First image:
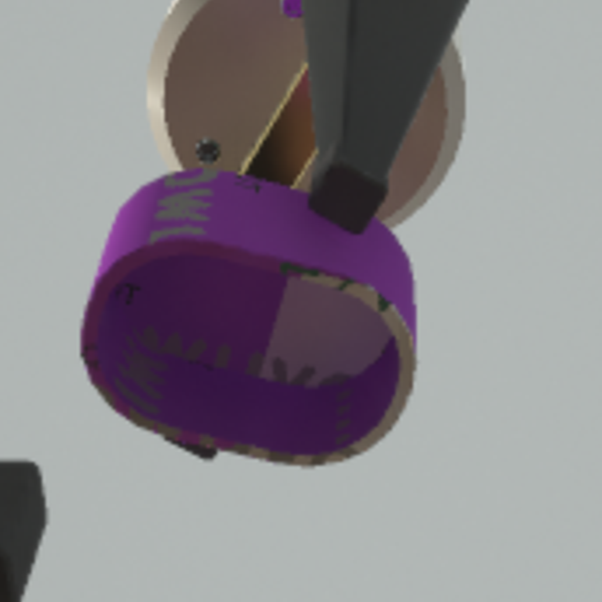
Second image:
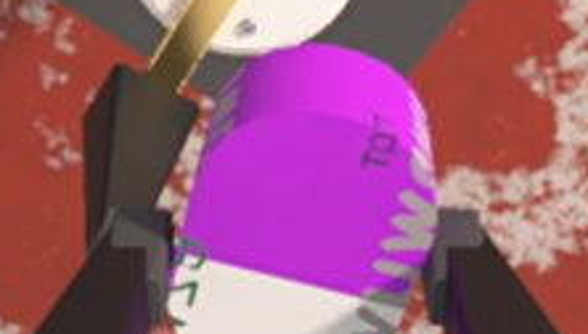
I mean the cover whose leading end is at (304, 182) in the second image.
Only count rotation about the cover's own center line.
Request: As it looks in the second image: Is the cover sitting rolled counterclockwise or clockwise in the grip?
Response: clockwise
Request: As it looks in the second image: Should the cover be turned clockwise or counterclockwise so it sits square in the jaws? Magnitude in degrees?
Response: counterclockwise, 15°
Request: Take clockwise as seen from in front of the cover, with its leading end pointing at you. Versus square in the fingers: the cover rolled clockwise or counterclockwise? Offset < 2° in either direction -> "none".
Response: counterclockwise
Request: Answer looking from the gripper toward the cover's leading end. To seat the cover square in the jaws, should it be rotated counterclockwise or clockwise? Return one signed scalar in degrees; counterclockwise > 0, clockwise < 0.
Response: 15
